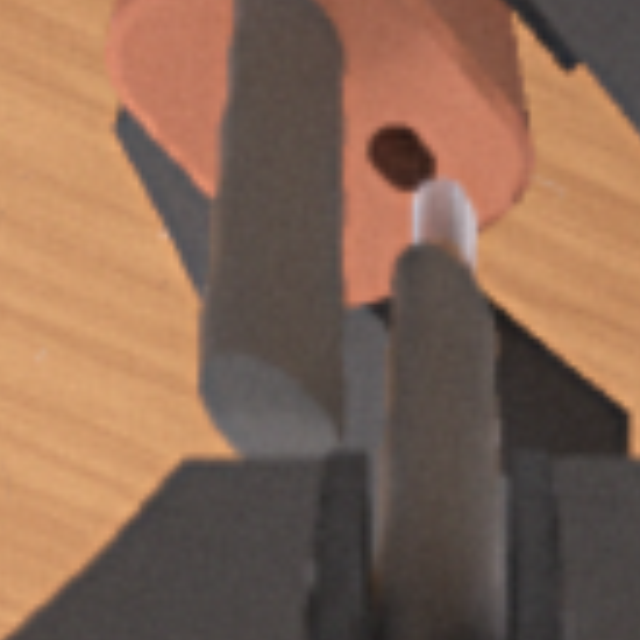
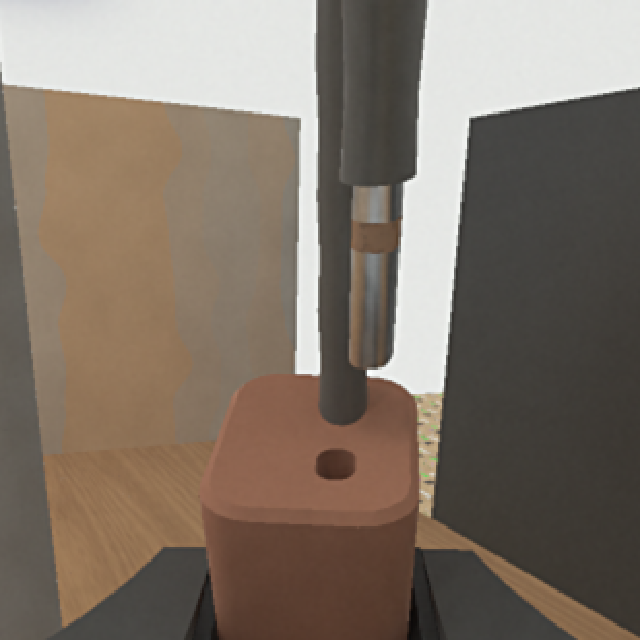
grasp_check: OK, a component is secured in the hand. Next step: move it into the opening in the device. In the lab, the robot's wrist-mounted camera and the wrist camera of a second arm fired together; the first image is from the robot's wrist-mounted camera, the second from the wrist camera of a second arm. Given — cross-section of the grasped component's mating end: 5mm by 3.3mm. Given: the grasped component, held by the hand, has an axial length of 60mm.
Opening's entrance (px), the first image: (402, 158)
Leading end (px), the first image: (445, 212)
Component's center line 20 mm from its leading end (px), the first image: (443, 363)
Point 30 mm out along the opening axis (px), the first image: (413, 399)
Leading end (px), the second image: (371, 359)
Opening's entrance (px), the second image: (335, 464)
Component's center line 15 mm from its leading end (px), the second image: (379, 160)
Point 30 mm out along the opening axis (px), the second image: (338, 93)
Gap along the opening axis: 10.8 mm
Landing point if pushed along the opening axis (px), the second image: (367, 467)
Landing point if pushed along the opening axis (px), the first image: (439, 136)
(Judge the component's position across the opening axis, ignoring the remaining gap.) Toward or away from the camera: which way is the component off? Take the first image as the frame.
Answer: Toward the camera
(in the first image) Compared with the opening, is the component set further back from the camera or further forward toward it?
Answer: Further forward
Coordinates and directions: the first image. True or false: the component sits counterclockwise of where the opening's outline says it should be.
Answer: False.
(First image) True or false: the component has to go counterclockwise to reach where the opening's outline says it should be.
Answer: True.
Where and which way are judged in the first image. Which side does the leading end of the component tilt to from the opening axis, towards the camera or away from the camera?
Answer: Away
